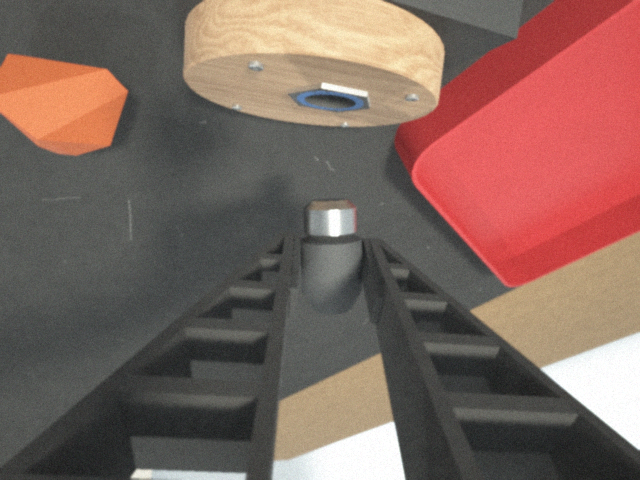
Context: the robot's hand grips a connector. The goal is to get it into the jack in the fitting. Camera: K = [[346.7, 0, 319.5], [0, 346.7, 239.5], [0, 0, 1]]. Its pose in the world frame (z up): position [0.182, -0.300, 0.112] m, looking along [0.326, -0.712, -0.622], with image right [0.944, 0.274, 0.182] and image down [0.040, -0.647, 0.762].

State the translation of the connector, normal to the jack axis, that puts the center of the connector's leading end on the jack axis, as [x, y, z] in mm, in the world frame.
[1.1, -7.8, -9.1]
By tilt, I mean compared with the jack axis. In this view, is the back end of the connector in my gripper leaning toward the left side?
No
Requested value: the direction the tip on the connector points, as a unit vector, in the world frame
[-0.13, 0.76, -0.64]
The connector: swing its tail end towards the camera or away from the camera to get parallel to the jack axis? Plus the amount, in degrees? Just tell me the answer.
Towards, 3 deg
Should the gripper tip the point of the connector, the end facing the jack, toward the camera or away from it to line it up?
Away from it
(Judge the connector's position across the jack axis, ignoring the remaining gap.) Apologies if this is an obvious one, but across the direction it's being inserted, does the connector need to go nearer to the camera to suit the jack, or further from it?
further
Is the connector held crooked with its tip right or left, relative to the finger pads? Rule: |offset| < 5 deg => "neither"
Left
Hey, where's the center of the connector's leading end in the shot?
(329, 199)
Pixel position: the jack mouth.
(330, 101)
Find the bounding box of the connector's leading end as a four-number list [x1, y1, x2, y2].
[311, 198, 348, 201]
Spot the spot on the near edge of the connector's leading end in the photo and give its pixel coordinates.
(329, 201)
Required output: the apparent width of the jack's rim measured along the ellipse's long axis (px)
52 px
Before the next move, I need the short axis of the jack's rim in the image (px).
14 px
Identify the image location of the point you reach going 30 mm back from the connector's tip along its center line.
(331, 281)
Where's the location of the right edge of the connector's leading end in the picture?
(348, 199)
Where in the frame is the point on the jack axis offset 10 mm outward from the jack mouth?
(327, 129)
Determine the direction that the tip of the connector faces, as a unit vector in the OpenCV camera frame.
[-0.03, -0.98, -0.18]
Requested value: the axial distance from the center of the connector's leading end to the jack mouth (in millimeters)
35.9 mm
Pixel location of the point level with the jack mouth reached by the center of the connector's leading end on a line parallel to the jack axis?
(339, 93)
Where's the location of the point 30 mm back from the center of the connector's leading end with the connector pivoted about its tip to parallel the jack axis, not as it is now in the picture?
(321, 282)
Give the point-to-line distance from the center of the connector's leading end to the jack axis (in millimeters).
12.0 mm
